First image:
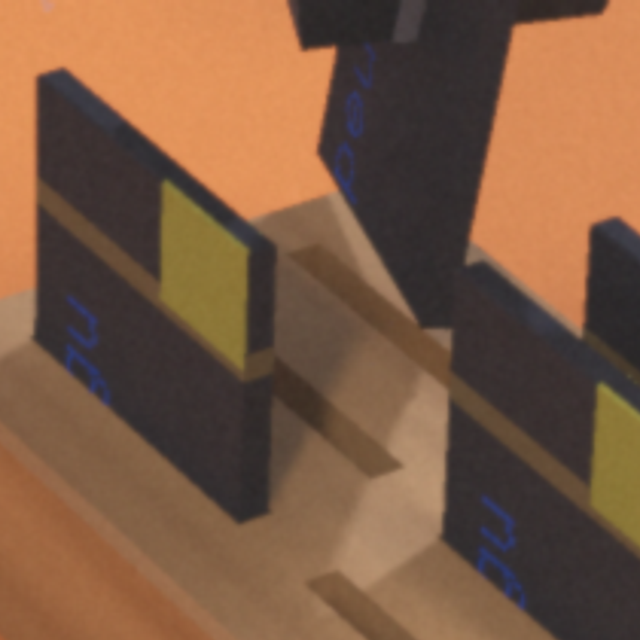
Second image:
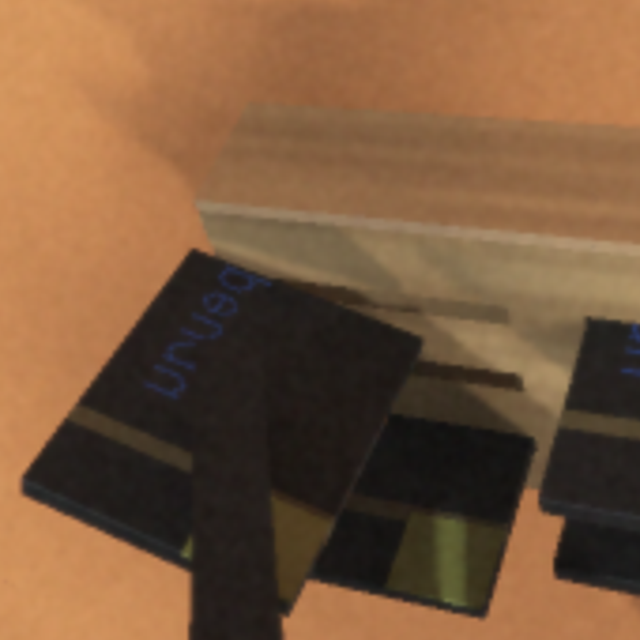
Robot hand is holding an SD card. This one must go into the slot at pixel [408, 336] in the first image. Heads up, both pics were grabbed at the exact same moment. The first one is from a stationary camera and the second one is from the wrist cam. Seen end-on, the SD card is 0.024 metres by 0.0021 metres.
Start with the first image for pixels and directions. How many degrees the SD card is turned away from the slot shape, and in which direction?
18° clockwise
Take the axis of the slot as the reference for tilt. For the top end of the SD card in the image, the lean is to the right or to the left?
right
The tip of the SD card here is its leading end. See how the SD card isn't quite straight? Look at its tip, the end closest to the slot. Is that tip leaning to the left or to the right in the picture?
Left
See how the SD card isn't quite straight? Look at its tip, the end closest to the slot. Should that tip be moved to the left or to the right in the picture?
Right
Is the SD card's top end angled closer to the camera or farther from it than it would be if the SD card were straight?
It's angled farther from the camera.
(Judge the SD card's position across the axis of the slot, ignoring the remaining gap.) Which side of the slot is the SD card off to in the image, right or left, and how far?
Left, 1.9 mm
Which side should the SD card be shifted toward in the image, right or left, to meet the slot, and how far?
Right, 1.9 mm
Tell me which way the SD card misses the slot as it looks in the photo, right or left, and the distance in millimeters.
Left, 1.9 millimeters
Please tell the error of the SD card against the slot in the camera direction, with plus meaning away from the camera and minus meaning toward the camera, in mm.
+6.7 mm
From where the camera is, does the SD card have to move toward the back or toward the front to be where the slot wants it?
front
